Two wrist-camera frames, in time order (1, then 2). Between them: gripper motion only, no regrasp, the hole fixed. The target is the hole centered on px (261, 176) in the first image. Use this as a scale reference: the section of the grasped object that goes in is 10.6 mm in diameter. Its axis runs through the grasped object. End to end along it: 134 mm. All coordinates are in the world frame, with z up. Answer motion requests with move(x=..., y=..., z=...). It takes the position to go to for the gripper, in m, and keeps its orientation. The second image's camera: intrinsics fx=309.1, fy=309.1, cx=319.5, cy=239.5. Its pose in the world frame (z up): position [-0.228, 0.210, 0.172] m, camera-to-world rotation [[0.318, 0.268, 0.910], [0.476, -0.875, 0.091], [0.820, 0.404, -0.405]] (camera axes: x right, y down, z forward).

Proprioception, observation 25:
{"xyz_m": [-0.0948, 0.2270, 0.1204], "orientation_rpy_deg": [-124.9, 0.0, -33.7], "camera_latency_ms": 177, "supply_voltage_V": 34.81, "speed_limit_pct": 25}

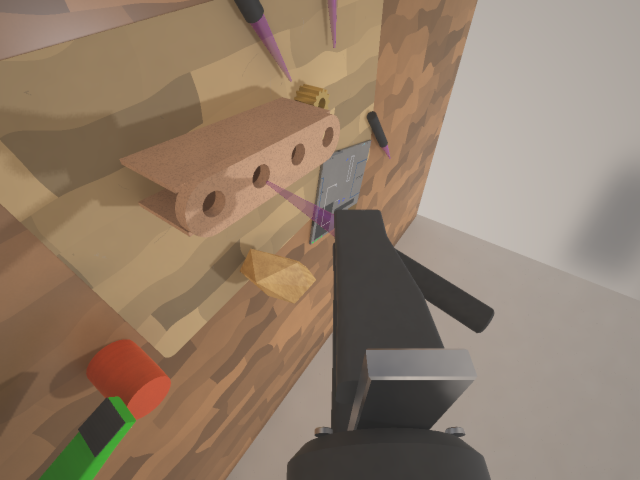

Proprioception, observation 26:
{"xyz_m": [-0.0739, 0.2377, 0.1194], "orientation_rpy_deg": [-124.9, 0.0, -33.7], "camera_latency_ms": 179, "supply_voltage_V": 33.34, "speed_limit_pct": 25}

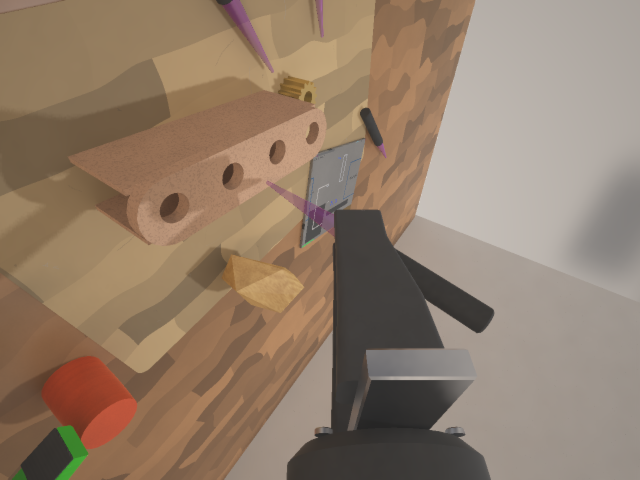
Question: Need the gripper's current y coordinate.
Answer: 0.2377
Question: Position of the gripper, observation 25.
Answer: [-0.0948, 0.2270, 0.1204]
